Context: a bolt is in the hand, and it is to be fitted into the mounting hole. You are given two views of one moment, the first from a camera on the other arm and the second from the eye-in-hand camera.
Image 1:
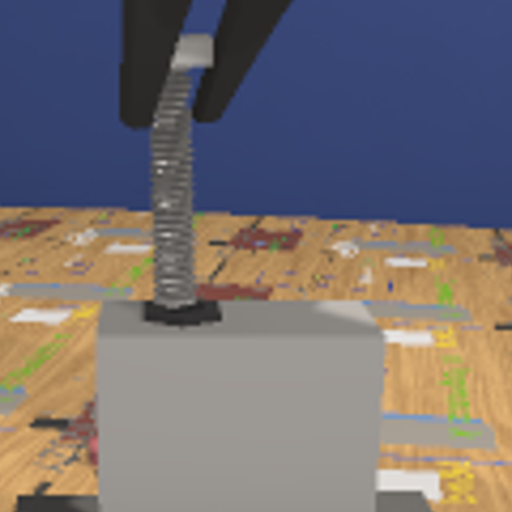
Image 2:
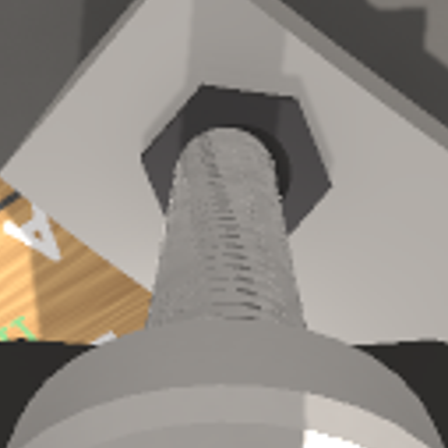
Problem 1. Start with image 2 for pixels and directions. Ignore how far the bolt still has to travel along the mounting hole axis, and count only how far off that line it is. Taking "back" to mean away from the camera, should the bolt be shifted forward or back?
back
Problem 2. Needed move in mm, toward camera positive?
-1.1 mm
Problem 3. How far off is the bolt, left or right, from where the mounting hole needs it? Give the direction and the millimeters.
1.4 mm left
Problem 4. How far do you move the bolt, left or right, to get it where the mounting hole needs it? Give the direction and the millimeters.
1.4 mm right
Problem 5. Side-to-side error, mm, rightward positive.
-1.4 mm
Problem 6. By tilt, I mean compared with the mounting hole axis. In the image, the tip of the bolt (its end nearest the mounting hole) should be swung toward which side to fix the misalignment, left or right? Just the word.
left
